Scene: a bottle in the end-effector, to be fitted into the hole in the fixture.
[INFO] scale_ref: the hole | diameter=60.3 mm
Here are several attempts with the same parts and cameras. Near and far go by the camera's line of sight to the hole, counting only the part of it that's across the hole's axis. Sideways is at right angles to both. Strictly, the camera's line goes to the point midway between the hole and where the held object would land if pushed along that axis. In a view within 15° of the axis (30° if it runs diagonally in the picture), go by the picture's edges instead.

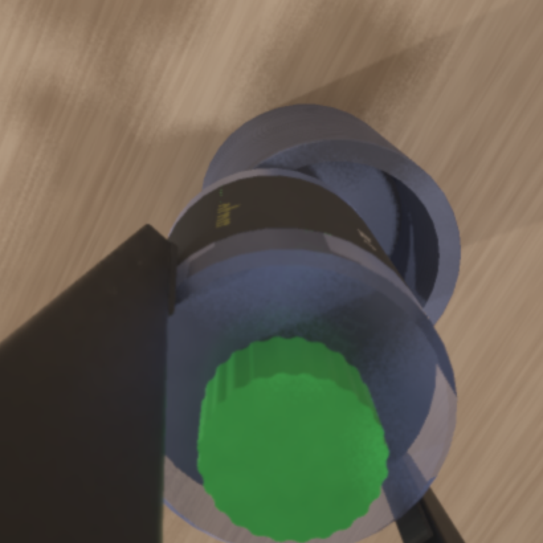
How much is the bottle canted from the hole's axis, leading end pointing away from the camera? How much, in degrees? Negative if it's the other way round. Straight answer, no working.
5
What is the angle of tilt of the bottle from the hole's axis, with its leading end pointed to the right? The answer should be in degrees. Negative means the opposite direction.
2
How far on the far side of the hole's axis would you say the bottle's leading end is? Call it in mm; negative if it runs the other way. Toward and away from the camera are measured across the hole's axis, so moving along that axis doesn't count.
-7.2
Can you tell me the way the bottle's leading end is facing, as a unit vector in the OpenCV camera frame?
[0.06, -0.20, 0.98]

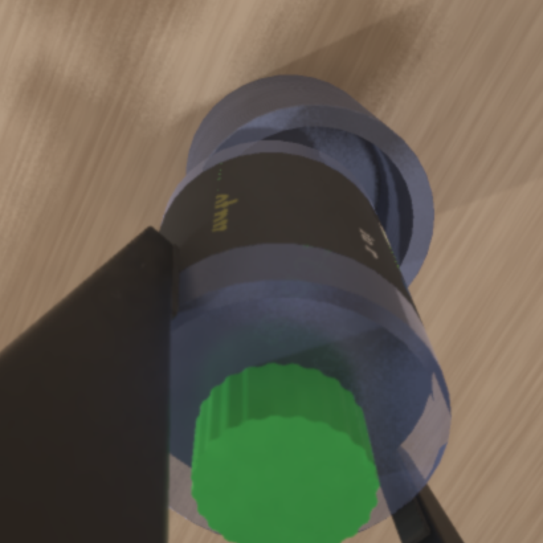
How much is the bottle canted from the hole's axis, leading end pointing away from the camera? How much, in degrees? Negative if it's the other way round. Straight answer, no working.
-3
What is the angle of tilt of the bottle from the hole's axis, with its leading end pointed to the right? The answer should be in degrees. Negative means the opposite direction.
6
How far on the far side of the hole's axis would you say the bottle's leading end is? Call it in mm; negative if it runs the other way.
-6.8
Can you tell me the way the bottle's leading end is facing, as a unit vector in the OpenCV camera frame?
[0.07, -0.37, 0.93]

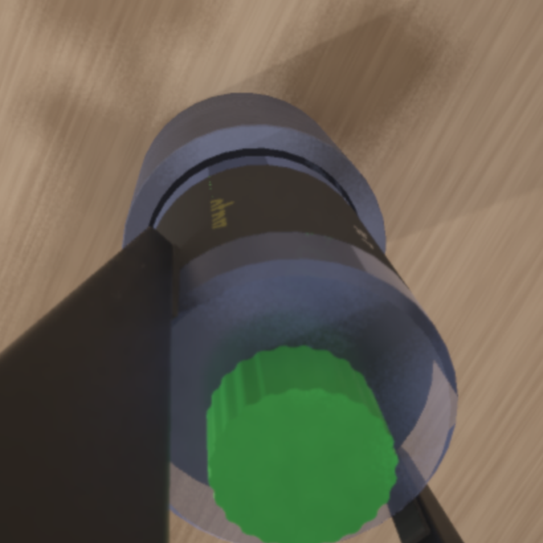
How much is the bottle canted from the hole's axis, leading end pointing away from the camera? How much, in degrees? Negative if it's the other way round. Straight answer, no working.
0
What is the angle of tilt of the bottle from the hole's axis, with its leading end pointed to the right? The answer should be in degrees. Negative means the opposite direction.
0
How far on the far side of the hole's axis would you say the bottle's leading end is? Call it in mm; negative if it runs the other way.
0.0
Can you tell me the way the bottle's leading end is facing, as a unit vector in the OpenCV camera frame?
[0.00, -0.26, 0.96]

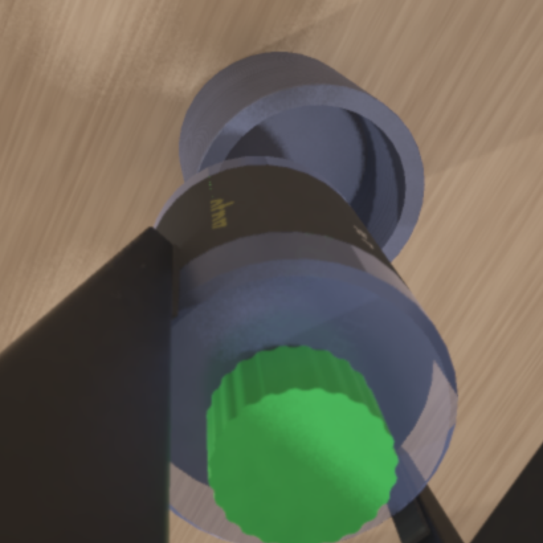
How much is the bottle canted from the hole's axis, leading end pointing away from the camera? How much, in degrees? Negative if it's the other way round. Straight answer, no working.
6
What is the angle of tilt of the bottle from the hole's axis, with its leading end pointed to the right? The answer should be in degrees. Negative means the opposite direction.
3
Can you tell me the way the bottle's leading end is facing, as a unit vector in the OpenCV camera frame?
[0.00, -0.26, 0.96]

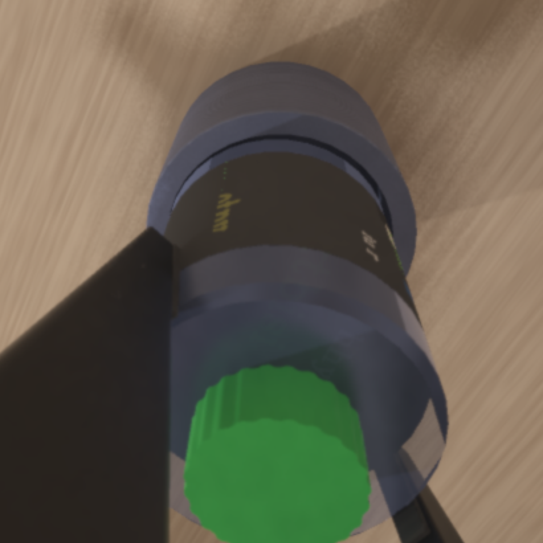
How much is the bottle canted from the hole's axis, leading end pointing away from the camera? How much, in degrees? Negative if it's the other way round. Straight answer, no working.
0
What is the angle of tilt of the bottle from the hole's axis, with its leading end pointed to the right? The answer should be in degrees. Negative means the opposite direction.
0
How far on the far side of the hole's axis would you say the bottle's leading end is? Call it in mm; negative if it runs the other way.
-0.8
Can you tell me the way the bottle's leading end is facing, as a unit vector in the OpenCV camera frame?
[0.11, -0.38, 0.92]

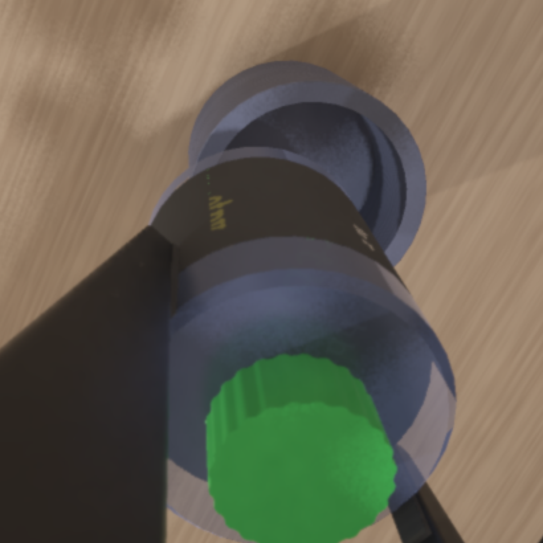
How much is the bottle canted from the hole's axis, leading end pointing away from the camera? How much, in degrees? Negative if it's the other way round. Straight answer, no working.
-3
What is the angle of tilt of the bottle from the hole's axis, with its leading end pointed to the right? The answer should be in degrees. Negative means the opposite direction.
1
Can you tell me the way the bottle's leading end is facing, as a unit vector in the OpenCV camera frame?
[-0.01, -0.32, 0.95]

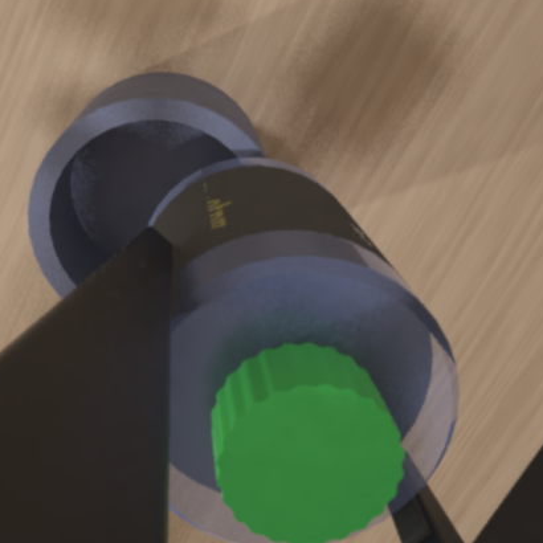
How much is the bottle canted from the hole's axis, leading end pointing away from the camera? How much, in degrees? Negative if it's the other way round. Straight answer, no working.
1
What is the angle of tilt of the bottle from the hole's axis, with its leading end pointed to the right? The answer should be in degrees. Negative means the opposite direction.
-2
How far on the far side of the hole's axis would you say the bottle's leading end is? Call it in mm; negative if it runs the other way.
7.2
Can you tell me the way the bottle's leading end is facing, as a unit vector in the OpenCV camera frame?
[-0.04, -0.25, 0.97]

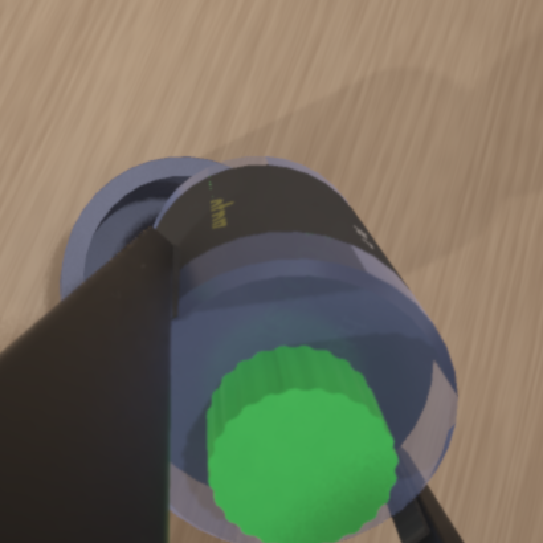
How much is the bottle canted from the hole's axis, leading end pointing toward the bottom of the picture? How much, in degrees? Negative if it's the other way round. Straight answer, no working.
-28
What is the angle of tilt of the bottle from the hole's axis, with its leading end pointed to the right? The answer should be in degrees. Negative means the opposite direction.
10
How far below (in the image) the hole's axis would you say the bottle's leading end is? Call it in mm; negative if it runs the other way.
-4.4
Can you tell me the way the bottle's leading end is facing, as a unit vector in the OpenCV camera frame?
[0.00, -0.26, 0.96]
